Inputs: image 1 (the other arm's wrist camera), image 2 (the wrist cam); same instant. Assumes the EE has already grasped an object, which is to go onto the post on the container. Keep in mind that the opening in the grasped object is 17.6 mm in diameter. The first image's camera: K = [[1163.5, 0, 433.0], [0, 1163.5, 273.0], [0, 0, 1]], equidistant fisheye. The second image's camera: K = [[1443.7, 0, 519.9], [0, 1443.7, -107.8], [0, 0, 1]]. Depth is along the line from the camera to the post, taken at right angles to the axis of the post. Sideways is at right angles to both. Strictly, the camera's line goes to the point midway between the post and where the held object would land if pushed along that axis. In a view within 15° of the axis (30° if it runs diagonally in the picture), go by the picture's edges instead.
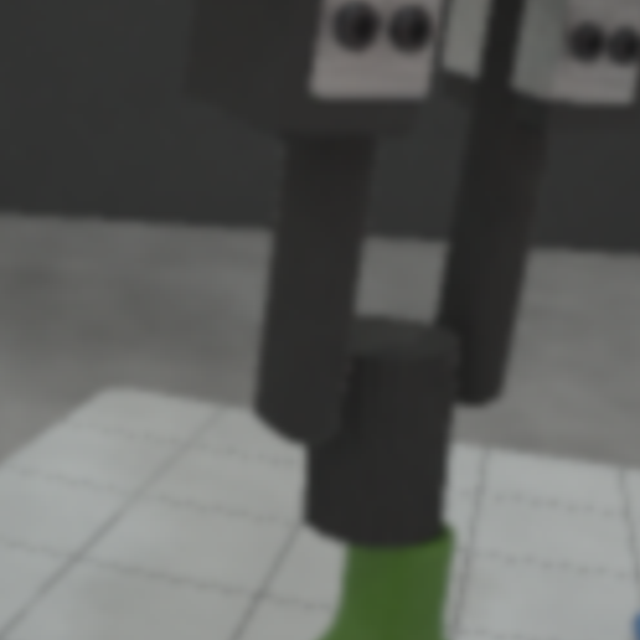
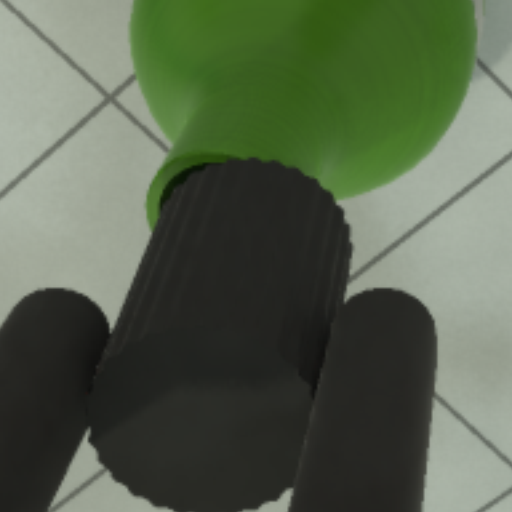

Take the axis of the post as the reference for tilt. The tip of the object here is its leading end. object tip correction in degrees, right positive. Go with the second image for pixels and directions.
4
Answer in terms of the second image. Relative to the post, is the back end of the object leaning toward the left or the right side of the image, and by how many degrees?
Toward the right side, 4 degrees
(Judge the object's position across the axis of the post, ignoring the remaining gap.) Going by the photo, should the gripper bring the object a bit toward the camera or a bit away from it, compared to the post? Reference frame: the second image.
A bit toward the camera, 0.7 mm.
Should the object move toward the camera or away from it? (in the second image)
toward
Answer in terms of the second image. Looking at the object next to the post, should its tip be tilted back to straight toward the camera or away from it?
Its tip should be tilted back toward the camera.
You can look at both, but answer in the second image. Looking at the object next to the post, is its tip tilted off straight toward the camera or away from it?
Its tip is tilted off away from the camera.
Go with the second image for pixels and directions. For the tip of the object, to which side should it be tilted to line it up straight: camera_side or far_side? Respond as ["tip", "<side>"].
["tip", "camera_side"]
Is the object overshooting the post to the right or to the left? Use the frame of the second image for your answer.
right
